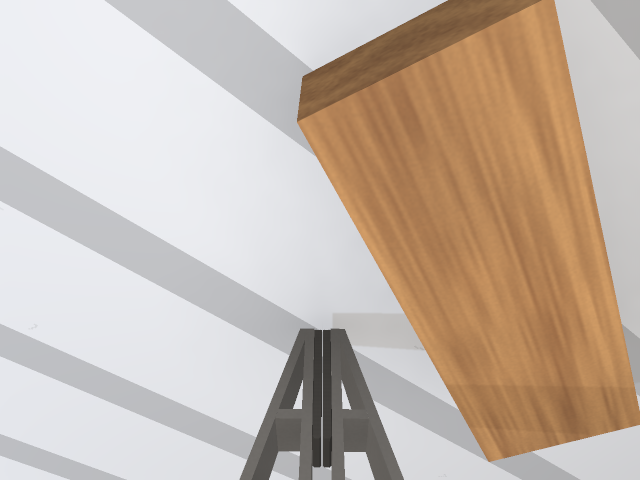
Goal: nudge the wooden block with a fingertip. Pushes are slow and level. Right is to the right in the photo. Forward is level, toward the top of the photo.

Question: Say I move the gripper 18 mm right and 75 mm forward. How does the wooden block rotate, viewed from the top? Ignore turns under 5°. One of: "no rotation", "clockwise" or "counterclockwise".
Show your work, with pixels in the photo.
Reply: The push goes from [322, 344] to [423, 64].
In the photo, it goes mostly up.
The center of mass is at [493, 271]. Projected to the push's height, it's at [486, 256].
The push's line passes left of the center of mass.
Pushing up, left of the center of mass, turns it clockwise.
Answer: clockwise
